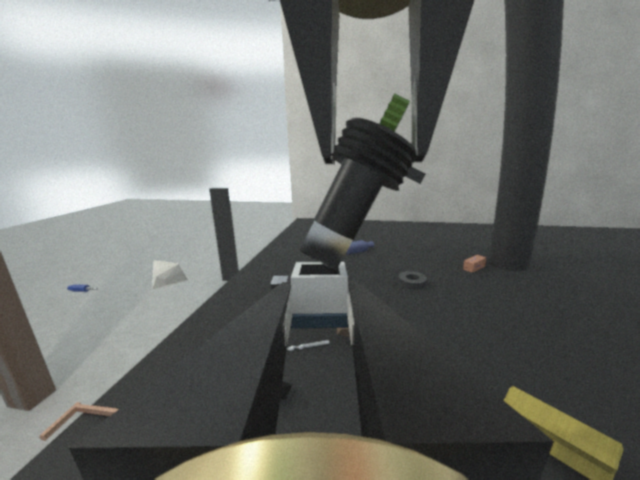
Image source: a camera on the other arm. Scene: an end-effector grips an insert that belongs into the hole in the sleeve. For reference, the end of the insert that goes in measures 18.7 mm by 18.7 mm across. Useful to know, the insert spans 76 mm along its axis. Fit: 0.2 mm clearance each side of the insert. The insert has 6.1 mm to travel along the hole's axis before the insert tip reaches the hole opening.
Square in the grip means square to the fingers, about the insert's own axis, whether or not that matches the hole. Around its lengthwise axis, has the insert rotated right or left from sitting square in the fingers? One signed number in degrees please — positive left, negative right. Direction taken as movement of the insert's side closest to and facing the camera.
-1

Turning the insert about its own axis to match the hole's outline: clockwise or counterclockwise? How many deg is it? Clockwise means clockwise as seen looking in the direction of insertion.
counterclockwise, 8 degrees

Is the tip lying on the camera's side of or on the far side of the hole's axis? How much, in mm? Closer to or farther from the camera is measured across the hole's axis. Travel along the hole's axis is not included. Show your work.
Tip at [320, 258], hole at [319, 269]
Gap along the axis ≈ 6.1 mm
Pushed straight in, it lands at [320, 270]
Its miss has a component of 1.2 px towards the camera
Scale that way ≈ 0.59 px/mm
Offset = 1.2 / 0.59 = 2.0 mm
Final answer: camera's side, 2.0 mm

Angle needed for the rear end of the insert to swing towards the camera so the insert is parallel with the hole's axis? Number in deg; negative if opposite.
1
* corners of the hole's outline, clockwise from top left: [301, 264], [338, 263], [340, 274], [298, 275]
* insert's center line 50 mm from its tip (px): [370, 160]
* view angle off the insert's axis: 79 degrees
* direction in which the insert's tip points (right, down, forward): [-0.45, 0.88, 0.14]
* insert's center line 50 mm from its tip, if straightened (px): [318, 147]
